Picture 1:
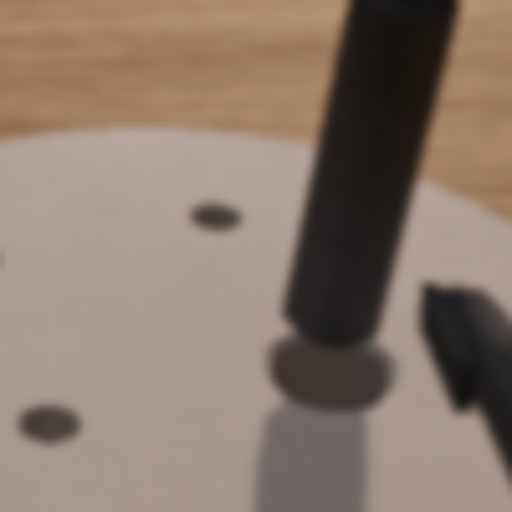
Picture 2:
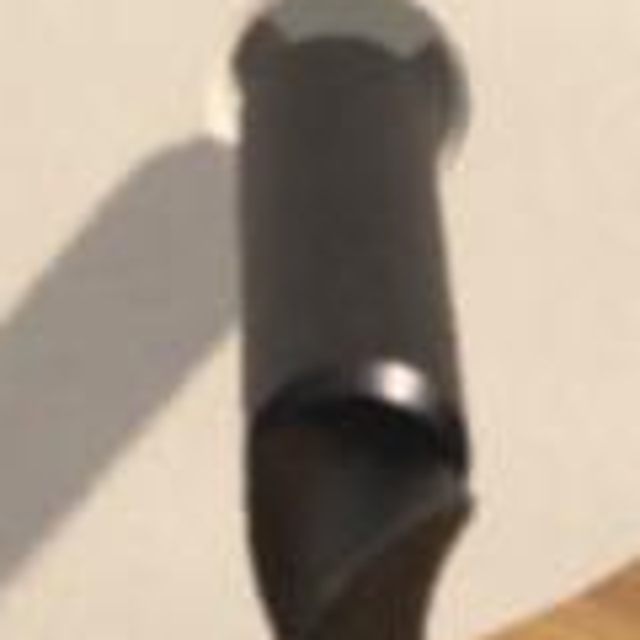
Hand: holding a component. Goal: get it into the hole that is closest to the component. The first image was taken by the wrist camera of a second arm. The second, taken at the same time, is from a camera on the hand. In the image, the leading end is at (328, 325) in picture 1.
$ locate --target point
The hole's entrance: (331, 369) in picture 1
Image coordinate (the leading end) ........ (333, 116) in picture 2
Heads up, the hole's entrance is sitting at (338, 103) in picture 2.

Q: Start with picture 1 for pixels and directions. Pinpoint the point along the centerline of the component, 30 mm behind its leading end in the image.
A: (382, 95)
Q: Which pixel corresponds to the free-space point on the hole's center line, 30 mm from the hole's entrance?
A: (360, 145)
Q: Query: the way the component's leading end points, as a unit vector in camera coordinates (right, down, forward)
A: [-0.11, 0.84, 0.53]
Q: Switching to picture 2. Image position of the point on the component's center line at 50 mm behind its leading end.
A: (362, 544)
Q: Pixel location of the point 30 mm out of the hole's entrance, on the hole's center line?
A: (307, 315)
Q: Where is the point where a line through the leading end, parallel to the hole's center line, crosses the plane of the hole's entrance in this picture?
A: (338, 82)
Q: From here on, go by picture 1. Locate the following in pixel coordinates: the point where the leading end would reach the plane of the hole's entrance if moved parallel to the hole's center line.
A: (324, 363)
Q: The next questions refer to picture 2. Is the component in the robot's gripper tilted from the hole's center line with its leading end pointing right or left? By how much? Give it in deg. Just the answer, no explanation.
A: Left, 5°
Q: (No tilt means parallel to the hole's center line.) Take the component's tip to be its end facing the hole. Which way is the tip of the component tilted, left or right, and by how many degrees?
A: Left, 5 degrees
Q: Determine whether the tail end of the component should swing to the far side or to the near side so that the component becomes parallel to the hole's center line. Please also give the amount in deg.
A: Near side, 1°
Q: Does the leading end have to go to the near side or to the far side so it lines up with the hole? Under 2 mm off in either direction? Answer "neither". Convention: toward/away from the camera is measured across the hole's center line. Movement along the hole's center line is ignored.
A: neither
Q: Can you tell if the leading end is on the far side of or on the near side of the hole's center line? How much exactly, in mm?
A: Near side, 1 mm
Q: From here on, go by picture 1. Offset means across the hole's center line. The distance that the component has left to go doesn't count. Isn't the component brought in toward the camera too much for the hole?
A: No
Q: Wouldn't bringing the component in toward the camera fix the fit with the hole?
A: Yes
